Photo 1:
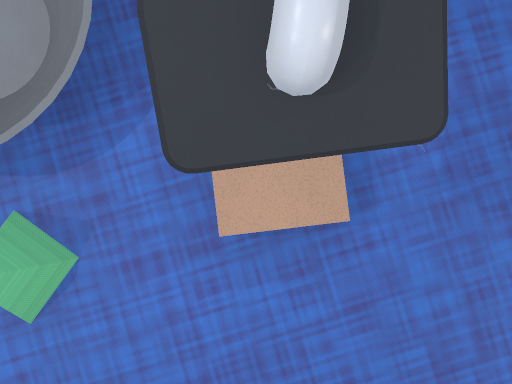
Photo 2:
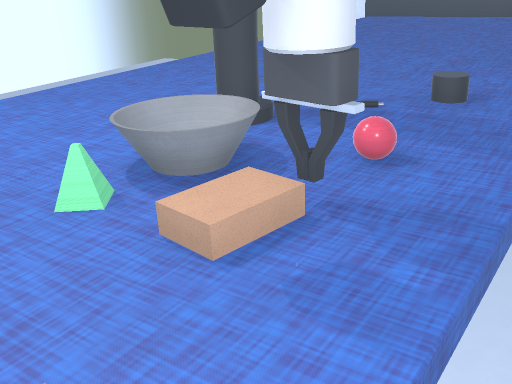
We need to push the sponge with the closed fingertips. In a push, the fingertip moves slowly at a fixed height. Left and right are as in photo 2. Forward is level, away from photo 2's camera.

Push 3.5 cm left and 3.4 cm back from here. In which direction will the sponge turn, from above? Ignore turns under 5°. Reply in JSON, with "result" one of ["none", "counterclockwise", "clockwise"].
{"result": "clockwise"}

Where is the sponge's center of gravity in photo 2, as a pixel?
(232, 208)
